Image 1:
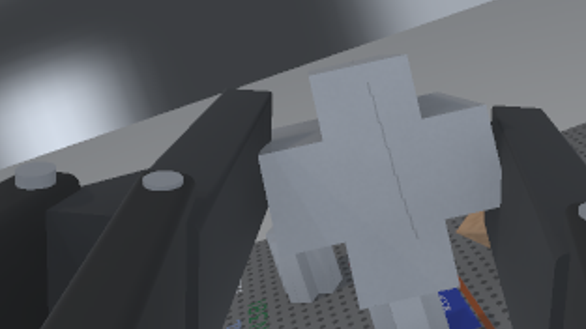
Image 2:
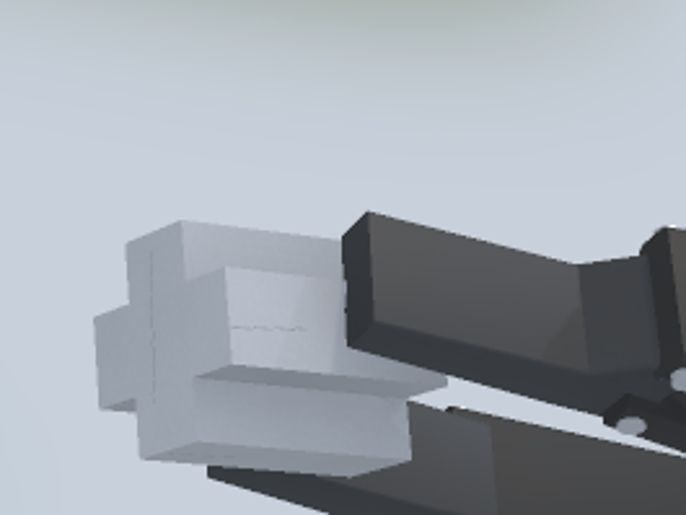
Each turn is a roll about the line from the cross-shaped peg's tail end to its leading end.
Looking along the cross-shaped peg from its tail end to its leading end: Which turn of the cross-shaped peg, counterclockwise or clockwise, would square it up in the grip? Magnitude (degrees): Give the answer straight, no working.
clockwise, 16°

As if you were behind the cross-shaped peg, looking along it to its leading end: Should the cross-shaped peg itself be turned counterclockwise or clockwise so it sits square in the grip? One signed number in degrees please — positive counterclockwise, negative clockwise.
-16

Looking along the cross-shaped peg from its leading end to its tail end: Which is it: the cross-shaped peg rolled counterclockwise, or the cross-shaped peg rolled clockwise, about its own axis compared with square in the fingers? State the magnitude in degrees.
clockwise, 16°

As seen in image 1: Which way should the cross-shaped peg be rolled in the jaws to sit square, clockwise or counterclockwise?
clockwise
